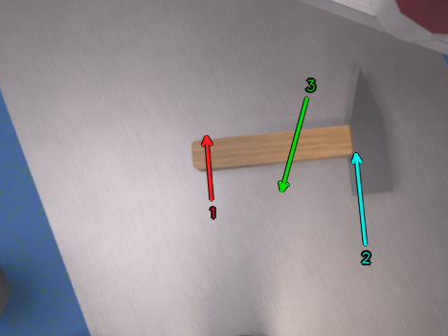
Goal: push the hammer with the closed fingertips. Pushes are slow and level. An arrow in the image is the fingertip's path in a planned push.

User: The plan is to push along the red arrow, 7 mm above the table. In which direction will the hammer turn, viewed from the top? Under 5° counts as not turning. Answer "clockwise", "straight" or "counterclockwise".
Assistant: clockwise
